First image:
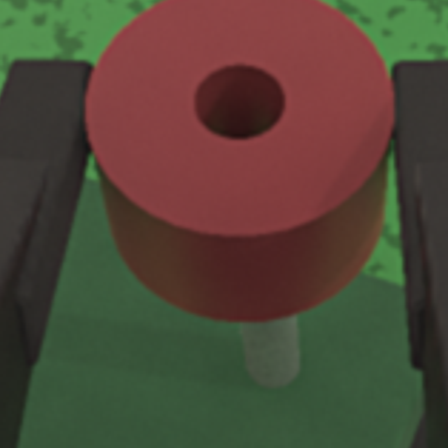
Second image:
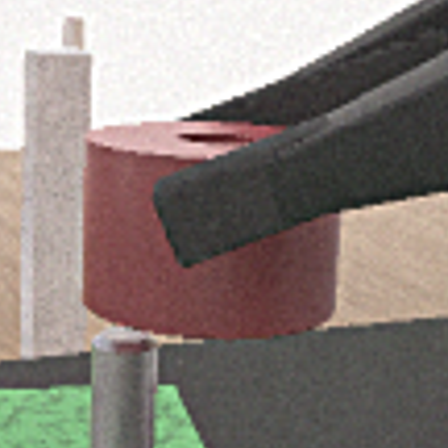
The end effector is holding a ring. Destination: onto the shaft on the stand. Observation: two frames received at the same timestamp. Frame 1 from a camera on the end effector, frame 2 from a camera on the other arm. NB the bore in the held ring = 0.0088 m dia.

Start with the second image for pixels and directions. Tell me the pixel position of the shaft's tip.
[125, 333]

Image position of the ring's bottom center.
[208, 303]

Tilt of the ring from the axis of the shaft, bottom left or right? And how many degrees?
0.4 degrees right

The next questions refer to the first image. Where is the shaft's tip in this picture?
[250, 145]

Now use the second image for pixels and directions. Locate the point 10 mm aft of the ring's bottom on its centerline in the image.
[212, 218]

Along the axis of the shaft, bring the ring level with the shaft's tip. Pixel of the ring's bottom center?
[206, 337]

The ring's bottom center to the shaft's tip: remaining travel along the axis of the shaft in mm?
4 mm

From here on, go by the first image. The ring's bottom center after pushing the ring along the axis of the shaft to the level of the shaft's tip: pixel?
[248, 219]

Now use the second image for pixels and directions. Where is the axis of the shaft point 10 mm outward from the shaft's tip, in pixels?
[127, 250]

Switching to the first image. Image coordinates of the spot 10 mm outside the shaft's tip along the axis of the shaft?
[245, 96]

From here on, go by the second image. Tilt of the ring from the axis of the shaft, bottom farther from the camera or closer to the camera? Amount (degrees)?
1.1 degrees closer

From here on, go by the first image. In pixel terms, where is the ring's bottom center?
[246, 200]

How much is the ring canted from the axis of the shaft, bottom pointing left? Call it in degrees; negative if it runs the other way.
+1.2
